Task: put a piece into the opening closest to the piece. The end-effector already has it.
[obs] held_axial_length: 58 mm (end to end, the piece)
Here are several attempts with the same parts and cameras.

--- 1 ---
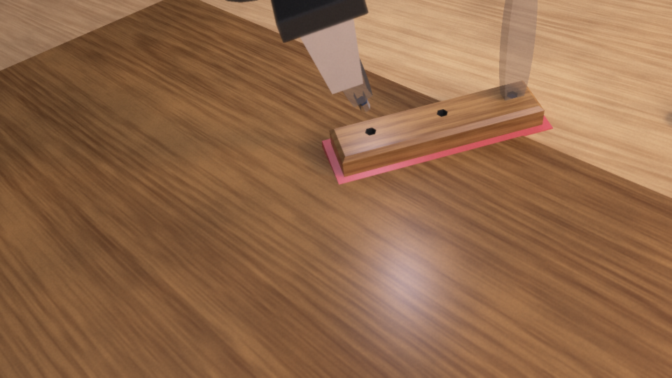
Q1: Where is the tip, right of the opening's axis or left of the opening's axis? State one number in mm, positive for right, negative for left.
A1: -1.1

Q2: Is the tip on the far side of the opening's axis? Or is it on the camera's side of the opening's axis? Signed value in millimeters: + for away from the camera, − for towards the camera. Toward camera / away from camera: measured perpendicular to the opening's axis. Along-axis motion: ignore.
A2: 0.6

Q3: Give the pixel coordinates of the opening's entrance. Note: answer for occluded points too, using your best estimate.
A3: (370,131)

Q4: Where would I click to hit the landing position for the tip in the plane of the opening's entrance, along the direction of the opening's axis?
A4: (367,130)

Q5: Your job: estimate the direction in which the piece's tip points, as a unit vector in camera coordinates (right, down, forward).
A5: [0.32, 0.50, 0.81]

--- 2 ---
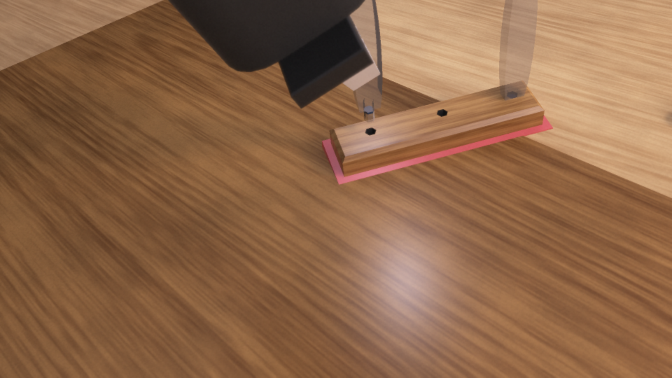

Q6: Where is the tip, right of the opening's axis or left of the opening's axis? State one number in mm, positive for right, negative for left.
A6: 0.0

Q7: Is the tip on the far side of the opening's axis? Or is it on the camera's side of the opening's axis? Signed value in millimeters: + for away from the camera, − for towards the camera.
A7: 0.0

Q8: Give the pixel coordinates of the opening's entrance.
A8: (370,131)

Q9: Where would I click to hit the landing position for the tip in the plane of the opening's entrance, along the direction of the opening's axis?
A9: (370,131)

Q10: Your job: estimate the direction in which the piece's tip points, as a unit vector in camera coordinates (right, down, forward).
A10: [0.09, 0.67, 0.74]
